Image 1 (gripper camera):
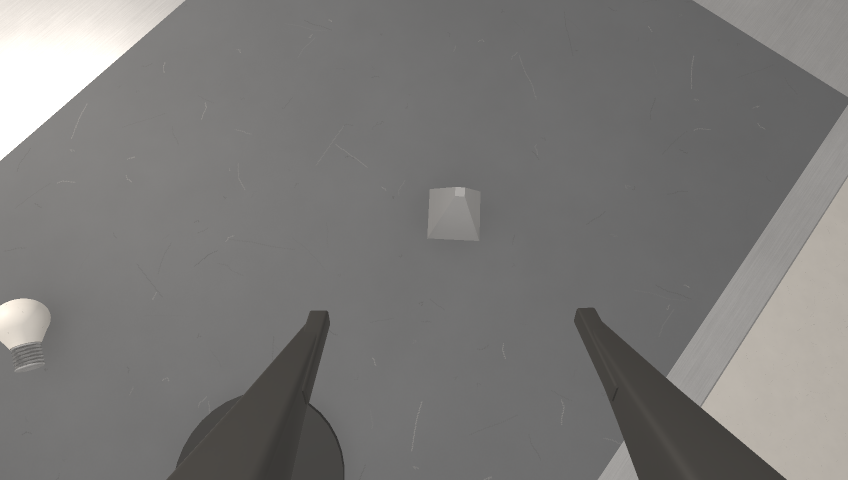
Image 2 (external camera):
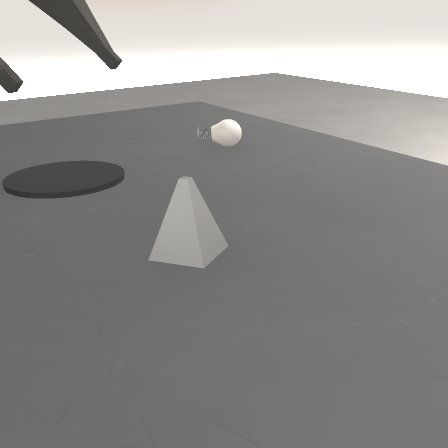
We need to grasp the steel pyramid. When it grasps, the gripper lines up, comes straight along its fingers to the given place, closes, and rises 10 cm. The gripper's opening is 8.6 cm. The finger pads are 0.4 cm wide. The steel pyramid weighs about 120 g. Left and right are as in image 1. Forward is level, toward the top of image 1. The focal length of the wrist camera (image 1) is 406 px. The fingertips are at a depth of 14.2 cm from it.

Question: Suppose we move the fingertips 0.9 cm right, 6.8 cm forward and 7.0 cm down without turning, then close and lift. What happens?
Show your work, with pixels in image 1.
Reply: Open fingertips: (380, 197) and (535, 196)
Their height above the table: 1.8 cm
Way in: clear.
The fingers overlap it by 1.7 cm from their tips.
Width at the pads: 1.9 cm
Once gripped, the pads press on it about 20° from head-on.
Weight: about 120 g
Center of mass: (455, 208)
The pads can hold that.
Answer: It's held firmly, and lifts cleanly.

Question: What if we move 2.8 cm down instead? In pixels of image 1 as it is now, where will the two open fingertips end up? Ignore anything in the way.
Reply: (345, 319) and (551, 317)

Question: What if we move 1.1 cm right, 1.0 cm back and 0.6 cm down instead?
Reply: (363, 345) and (603, 342)

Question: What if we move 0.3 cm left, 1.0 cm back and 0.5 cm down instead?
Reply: (323, 345) and (565, 342)

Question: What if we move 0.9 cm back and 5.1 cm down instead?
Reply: (353, 340) and (537, 338)

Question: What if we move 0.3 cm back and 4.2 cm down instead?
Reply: (350, 328) and (541, 326)

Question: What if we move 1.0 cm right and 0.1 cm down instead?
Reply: (358, 317) and (602, 314)

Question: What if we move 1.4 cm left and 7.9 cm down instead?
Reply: (335, 323) and (495, 321)

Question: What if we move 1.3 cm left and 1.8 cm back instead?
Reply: (288, 370) and (540, 367)
